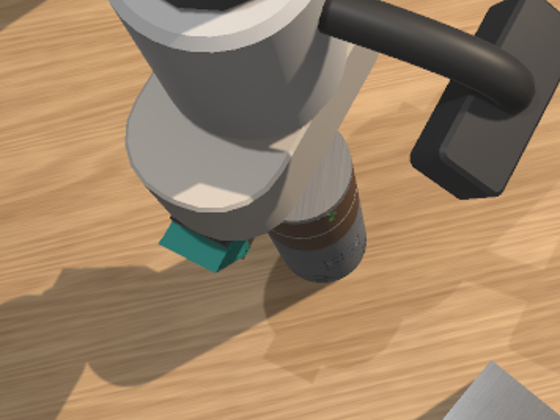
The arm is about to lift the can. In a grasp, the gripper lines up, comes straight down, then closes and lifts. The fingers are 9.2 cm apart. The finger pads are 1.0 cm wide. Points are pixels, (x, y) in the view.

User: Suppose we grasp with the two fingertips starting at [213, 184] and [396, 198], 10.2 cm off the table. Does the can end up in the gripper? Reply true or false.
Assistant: true
